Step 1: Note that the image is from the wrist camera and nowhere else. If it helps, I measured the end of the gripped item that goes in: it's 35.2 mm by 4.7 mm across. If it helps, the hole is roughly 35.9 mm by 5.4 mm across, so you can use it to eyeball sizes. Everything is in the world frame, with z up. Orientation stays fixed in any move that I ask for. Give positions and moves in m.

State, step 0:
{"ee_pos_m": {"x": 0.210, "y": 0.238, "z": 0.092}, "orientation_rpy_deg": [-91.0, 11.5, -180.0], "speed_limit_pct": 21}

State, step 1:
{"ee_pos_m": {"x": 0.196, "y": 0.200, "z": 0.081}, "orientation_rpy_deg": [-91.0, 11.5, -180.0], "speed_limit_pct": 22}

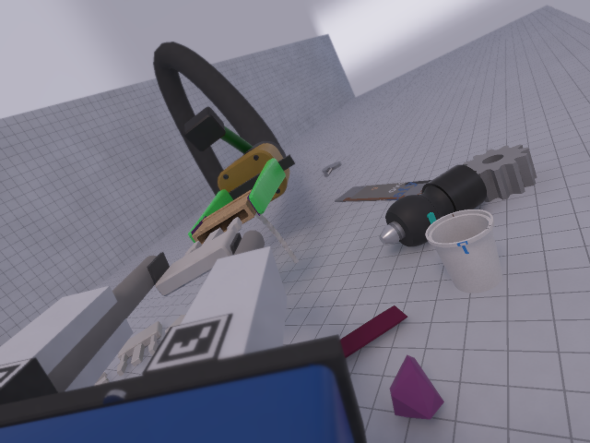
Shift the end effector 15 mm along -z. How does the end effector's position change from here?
{"x": 0.000, "y": 0.000, "z": -0.015}
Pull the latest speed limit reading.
22%
